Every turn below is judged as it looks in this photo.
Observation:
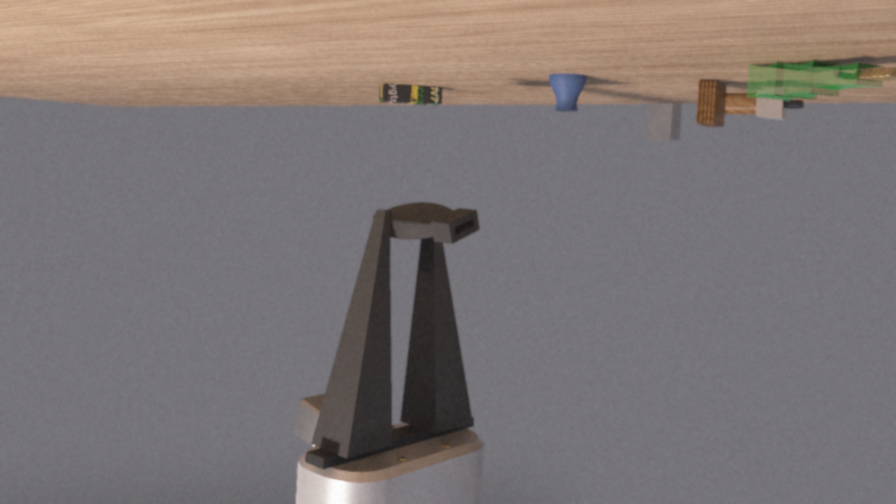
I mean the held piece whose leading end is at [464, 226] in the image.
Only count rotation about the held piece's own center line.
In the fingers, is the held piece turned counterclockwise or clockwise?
Counterclockwise

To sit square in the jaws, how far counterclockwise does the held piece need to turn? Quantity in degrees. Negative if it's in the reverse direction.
-18
